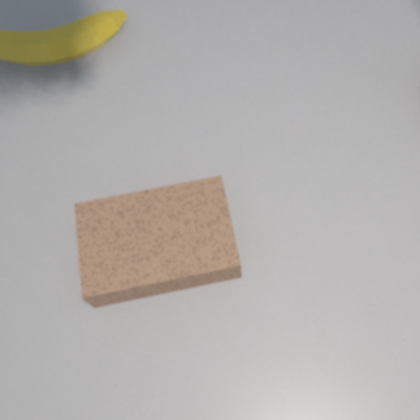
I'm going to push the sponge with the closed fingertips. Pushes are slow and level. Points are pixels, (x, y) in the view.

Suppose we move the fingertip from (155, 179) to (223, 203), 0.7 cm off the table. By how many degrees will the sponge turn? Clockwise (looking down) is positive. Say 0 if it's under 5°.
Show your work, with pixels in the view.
In the view, it goes mostly right.
The center of mass is at (158, 240). Projected to the push's height, it's at (160, 244).
The push's line passes above the center of mass.
Pushing right, above the center of mass, turns it clockwise.
Answer: 20
